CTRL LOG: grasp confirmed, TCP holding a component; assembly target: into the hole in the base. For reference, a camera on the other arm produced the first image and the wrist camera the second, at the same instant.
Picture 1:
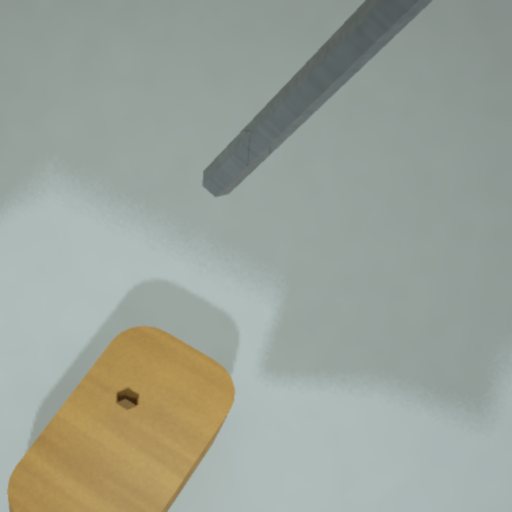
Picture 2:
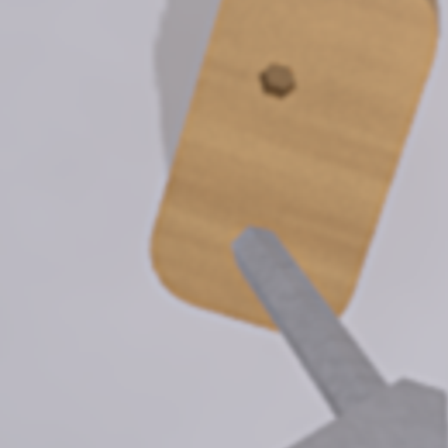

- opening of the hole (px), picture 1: (127, 398)
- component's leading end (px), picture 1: (215, 183)
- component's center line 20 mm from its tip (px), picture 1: (306, 92)
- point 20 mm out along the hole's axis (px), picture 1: (138, 352)
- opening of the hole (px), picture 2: (277, 81)
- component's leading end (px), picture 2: (254, 247)
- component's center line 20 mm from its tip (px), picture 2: (312, 330)
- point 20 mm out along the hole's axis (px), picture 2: (260, 118)
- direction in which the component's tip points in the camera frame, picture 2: [-0.35, -0.32, 0.88]
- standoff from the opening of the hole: 69 mm
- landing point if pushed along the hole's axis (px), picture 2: (313, 77)
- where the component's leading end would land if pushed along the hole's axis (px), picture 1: (150, 402)
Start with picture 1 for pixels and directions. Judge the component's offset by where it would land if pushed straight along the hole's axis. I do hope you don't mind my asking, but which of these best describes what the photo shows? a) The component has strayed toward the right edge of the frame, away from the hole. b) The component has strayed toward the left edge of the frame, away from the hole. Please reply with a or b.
a
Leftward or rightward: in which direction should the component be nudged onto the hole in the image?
Leftward
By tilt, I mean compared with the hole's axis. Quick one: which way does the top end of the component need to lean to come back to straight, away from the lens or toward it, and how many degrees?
Away from the lens, 2°
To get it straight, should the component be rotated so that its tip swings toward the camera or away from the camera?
Toward the camera
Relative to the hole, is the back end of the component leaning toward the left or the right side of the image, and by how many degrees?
Toward the right side, 20 degrees
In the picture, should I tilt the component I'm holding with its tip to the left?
No
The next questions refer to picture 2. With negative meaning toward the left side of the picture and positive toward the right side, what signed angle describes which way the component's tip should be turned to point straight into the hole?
+20°
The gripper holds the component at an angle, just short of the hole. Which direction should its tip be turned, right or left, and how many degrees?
Right, 20 degrees
